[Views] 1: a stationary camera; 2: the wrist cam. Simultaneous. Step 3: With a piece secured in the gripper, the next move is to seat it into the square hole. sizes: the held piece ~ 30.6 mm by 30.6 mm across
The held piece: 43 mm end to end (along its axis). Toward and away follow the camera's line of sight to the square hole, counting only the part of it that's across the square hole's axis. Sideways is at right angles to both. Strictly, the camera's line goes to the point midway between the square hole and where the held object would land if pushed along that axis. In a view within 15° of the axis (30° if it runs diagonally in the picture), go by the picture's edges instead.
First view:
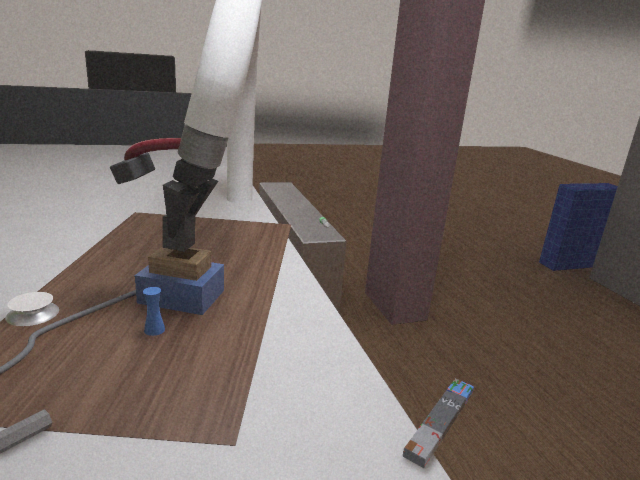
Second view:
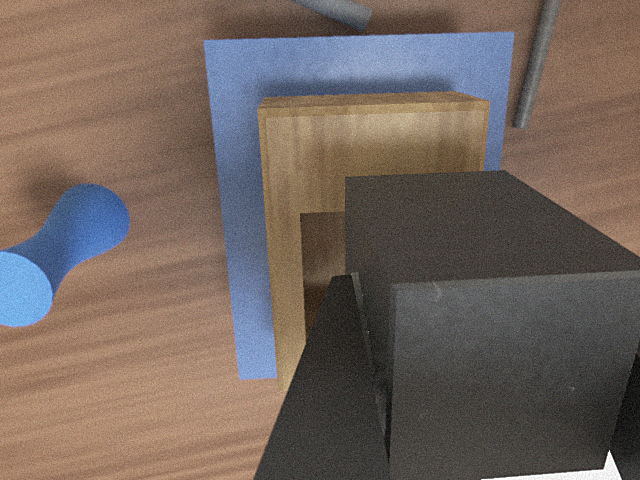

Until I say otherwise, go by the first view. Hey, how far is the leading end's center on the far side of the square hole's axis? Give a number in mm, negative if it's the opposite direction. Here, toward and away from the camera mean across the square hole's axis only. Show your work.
The first view: leading end at x=179, y=246, square hole at x=183, y=253
The second view: leading end at x=420, y=246, square hole at x=375, y=278
Let g be the gap along the axis, d the offset away from the first view's camera, and s the offset to the right in the first view
s ≈ -4.7 mm
In the first view it looks 10.0 mm out along the axis: 0.92 g + 0.4 d = 10.0
In the second view it looks 10.7 mm across the axis (right is positive): 0.98 d + 0.18 s = 10.7
Solving: g = 5.7 mm, d = 11.8 mm
Answer: 11.8
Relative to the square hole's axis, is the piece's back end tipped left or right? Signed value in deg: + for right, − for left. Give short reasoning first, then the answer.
Leading end at x=179, y=246
20 mm back along its center line: x=179, y=231
If it were straight, that would be at x=178, y=231
The difference has a component of 0.6 px right
At about 0.79 px/mm, that's 0.6 / 0.79 = 0.8 mm
Its back end leans asin(0.8 / 20) = 2° that way, so its leading end points left
Answer: 2
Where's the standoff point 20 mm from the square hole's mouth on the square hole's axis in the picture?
x=182, y=239
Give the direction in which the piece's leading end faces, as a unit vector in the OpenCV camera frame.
[-0.11, 0.93, 0.35]
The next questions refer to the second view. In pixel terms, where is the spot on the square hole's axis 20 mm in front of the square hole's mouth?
x=391, y=326
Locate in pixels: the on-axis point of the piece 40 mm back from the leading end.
x=500, y=372
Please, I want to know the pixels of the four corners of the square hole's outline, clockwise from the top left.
x=299, y=213, x=451, y=206, x=442, y=337, x=305, y=344
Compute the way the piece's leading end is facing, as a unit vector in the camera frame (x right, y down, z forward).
[-0.08, -0.39, 0.92]
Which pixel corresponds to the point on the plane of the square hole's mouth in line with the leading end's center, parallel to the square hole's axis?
x=414, y=235
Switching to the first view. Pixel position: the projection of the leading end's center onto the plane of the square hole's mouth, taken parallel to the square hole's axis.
x=179, y=249
